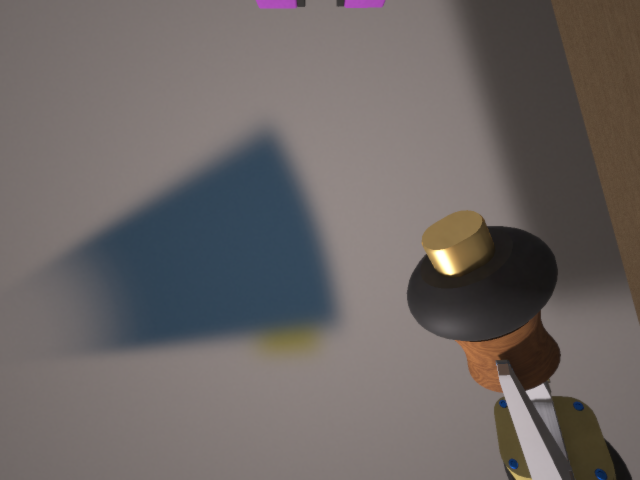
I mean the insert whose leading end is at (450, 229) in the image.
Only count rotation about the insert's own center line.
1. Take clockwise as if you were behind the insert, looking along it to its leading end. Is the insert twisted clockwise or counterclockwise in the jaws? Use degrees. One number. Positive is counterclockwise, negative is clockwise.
-25
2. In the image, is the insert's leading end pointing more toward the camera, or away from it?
Toward
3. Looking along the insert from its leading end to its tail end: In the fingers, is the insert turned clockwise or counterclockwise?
Counterclockwise
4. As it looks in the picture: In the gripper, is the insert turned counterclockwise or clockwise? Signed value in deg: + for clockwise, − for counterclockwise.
-25
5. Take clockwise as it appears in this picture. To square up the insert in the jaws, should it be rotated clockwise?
Yes
